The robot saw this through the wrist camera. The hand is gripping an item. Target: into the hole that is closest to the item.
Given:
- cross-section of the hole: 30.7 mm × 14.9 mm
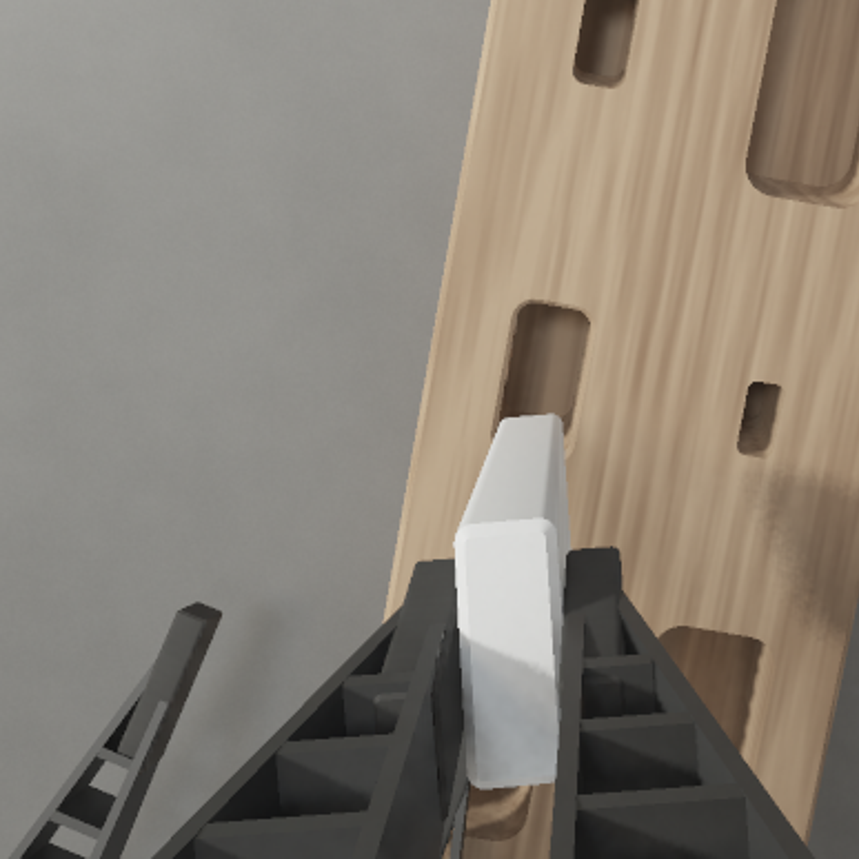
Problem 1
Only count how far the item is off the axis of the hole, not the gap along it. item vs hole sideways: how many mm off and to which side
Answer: 1.4 mm, right
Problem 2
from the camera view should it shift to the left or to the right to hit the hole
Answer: to the left
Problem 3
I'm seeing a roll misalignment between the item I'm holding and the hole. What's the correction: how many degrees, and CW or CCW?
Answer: 14° CW
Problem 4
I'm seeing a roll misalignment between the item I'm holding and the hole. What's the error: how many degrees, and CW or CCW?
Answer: 14° CCW
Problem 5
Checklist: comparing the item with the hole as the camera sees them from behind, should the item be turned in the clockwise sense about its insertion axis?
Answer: Yes
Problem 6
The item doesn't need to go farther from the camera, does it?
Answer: No, it doesn't.
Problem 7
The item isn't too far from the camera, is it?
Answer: Yes, it is.
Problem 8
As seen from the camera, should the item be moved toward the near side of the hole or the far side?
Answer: near
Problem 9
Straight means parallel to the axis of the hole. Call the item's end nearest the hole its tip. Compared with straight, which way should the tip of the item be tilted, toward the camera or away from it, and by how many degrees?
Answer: Toward the camera, 14°
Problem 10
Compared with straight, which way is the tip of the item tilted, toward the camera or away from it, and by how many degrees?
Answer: Away from the camera, 14°
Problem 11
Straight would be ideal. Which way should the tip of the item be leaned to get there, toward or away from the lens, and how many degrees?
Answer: Toward the lens, 14°
